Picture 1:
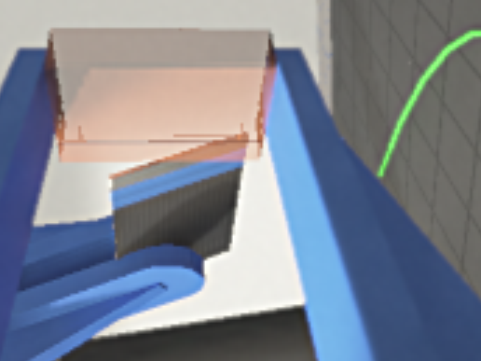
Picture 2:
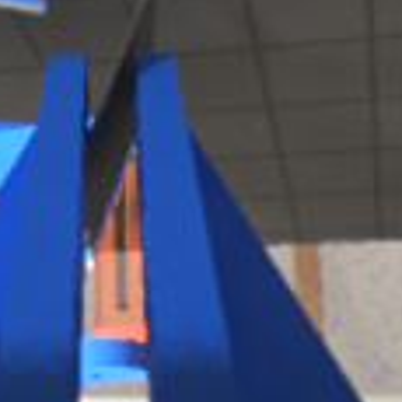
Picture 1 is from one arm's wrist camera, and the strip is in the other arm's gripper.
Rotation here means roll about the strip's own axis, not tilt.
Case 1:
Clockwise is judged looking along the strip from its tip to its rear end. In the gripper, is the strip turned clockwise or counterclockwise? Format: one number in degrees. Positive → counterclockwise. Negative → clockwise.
20.4
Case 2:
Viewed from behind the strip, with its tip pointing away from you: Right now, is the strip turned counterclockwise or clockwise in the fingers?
Clockwise
